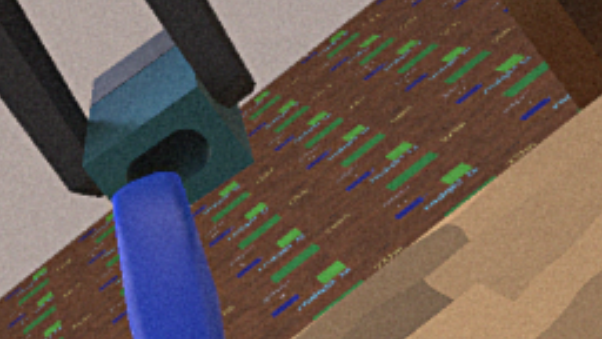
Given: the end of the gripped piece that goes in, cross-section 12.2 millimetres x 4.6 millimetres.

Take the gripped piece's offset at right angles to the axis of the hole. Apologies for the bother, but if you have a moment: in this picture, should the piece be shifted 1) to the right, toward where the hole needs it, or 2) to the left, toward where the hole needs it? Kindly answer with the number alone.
1

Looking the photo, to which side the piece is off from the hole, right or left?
Left

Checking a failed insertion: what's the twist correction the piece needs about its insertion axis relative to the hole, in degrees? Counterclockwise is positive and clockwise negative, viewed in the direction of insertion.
15°

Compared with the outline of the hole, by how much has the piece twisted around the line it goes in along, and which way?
Clockwise, 15°.

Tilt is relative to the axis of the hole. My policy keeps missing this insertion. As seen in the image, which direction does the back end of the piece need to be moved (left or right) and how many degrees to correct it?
Left, 4 degrees
